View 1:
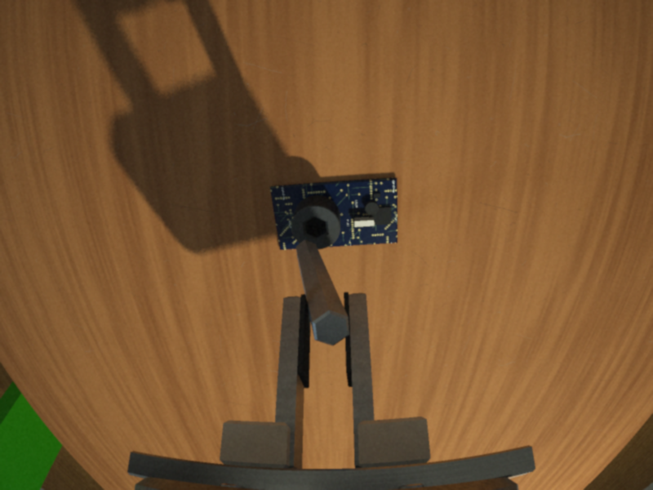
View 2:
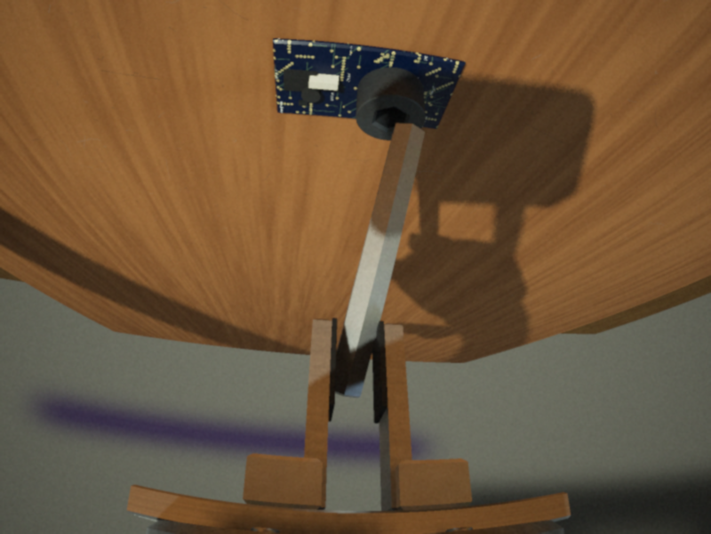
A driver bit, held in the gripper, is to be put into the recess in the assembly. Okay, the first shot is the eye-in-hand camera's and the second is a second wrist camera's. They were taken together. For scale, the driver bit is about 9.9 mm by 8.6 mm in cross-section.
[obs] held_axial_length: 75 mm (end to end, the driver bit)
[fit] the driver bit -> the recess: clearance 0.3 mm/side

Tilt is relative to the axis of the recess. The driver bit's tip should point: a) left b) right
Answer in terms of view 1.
b
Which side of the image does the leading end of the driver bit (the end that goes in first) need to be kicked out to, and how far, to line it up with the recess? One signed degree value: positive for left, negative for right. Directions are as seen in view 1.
-7°
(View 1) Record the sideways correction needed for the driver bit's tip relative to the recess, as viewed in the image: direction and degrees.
Right, 7°
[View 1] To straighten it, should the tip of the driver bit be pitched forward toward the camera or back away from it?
The tip should be pitched forward toward the camera.
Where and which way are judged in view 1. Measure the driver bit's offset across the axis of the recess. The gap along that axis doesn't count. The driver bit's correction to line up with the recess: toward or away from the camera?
Toward
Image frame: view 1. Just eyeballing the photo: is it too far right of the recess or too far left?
It's too far left.
